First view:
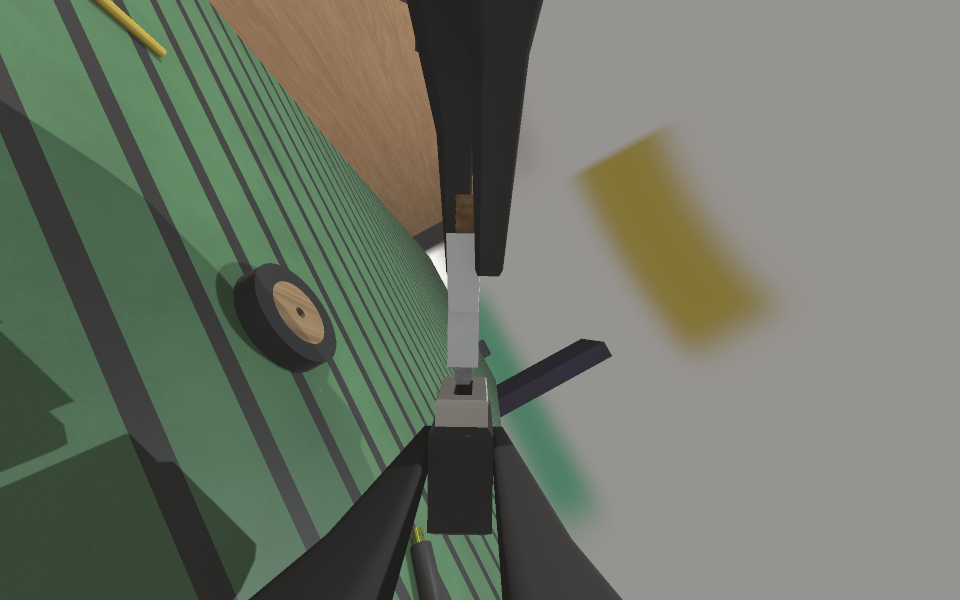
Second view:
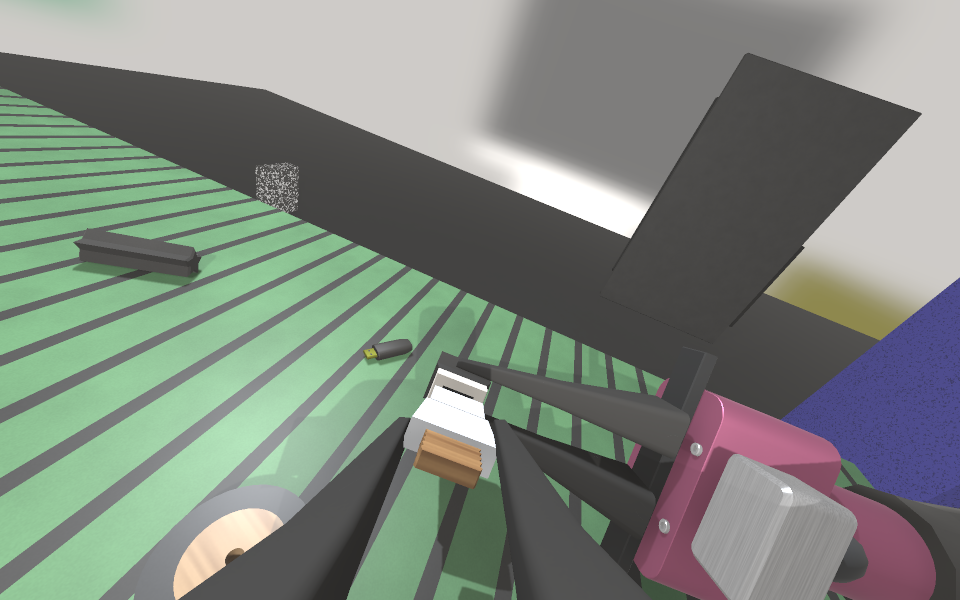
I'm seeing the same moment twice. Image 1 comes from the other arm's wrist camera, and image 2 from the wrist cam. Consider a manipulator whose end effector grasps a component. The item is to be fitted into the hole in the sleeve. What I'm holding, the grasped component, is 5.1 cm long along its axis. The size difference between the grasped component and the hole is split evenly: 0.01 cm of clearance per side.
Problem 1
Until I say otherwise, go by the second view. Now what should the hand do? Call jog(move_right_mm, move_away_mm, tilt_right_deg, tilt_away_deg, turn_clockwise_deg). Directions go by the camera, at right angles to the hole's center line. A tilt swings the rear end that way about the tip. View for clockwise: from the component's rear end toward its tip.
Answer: jog(0.1, 0.1, 0, 0, 0)
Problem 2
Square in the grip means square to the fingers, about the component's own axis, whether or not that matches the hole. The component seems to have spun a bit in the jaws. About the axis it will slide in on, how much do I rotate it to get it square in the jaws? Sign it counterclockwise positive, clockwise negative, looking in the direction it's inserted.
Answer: 19.9°
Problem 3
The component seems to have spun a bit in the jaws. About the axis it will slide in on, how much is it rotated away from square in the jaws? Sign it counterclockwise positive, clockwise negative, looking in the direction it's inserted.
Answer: -19.9°
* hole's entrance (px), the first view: (463, 387)
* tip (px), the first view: (464, 379)
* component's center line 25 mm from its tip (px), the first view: (465, 293)
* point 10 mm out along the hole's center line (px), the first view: (464, 353)
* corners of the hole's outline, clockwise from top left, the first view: (456, 380), (472, 380), (471, 395), (453, 394)
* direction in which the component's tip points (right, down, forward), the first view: [-0.02, 1.00, 0.05]
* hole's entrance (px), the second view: (456, 397)
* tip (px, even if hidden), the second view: (455, 398)
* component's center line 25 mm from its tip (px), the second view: (452, 424)
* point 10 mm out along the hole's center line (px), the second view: (455, 405)
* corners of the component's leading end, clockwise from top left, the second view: (445, 389), (469, 399), (466, 407), (442, 398)
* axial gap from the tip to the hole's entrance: 2 mm
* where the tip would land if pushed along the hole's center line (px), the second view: (456, 397)
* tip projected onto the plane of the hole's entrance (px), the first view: (463, 387)
